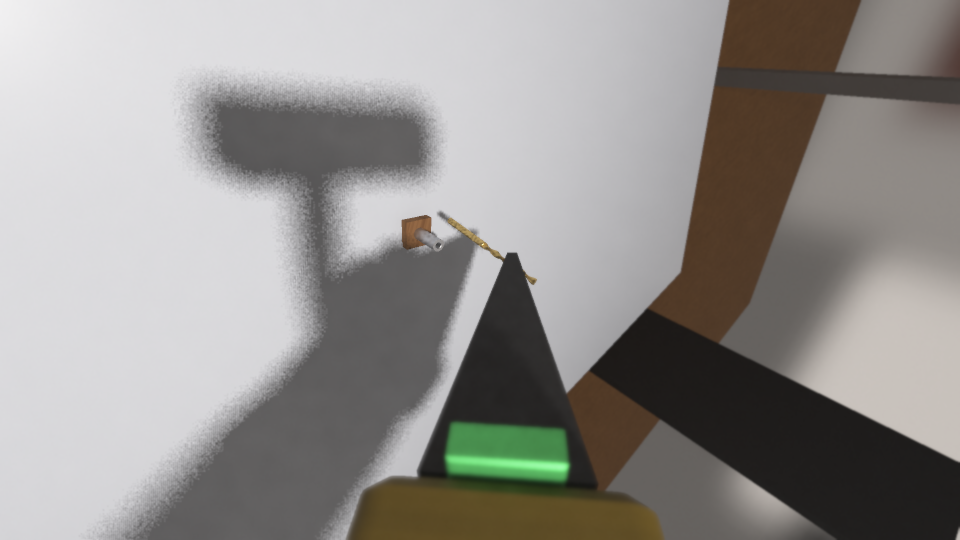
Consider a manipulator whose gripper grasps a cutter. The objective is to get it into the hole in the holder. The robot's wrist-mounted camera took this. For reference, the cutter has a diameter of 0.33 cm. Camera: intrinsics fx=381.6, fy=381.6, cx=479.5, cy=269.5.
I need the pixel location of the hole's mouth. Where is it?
(438, 245)
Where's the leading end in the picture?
(449, 220)
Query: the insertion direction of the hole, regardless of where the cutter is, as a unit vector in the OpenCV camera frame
[-0.65, -0.39, 0.65]
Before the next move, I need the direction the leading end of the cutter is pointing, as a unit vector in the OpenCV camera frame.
[-0.67, -0.53, 0.52]
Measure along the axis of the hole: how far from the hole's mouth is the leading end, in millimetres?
5.8 mm
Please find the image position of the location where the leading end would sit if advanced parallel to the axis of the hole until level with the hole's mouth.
(443, 216)
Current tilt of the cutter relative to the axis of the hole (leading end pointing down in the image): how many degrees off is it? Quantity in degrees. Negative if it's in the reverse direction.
-6.1
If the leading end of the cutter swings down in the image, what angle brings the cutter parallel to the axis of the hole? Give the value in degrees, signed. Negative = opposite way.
+6.1
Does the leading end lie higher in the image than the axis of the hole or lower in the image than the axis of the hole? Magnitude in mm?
Higher, 14.7 mm
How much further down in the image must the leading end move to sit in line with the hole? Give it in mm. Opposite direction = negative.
+14.7
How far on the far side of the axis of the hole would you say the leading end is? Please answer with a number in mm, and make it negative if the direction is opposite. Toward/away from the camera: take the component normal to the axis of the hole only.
-7.2
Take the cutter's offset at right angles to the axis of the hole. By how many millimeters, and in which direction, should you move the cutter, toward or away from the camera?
7.2 mm away from the camera
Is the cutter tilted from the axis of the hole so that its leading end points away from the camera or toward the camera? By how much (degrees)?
Toward, 9.1°
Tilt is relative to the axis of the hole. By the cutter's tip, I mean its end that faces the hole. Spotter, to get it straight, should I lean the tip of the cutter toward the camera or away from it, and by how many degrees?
Away from the camera, 9.1°
